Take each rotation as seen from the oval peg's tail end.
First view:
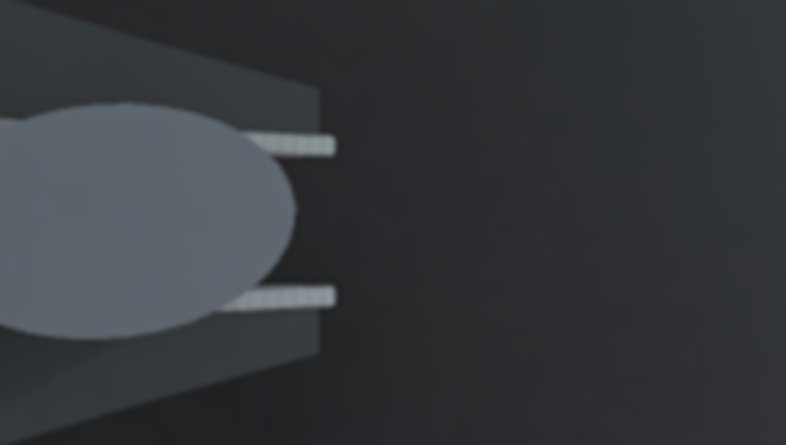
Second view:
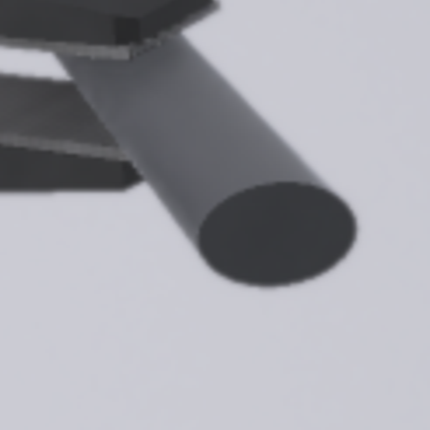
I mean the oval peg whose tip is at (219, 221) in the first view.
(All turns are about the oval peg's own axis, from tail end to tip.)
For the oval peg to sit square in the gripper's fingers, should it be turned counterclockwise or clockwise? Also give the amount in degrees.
Clockwise, 6 degrees
